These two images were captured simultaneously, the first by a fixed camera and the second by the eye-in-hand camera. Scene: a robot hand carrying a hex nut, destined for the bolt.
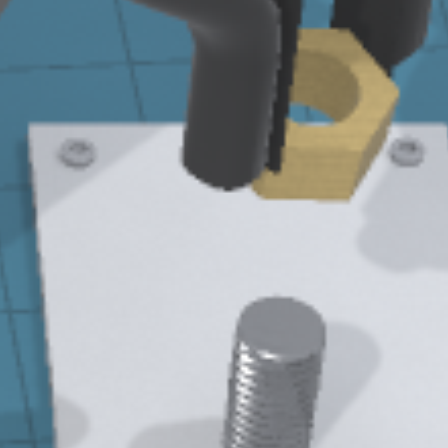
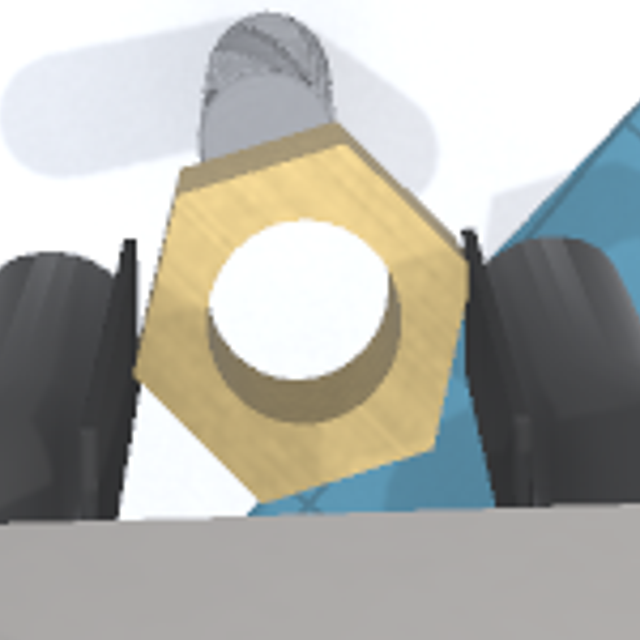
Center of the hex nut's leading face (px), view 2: (297, 284)
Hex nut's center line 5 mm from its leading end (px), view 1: (305, 109)
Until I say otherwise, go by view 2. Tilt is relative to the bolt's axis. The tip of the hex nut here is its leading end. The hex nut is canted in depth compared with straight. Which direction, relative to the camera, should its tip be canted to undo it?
Toward the camera
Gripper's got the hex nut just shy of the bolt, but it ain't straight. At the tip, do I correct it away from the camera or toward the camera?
Toward
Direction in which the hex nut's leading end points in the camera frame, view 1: [-0.15, 0.58, 0.80]
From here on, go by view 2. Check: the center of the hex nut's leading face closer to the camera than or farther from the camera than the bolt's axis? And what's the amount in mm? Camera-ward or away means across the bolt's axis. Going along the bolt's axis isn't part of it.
0.0 mm
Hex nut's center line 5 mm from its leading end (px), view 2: (301, 305)
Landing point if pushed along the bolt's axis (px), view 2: (294, 139)
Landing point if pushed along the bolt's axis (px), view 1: (270, 335)
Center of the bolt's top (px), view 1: (282, 326)
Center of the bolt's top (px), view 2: (267, 139)
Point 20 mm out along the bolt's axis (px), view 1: (300, 193)
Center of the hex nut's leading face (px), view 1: (296, 141)
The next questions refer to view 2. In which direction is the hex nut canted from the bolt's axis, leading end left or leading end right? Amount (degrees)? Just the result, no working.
Left, 1.8 degrees
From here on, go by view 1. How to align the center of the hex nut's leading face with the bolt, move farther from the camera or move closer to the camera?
Farther
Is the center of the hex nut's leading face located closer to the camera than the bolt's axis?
Yes
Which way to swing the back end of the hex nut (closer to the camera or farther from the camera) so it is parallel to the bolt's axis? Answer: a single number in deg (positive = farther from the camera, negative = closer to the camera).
5.4
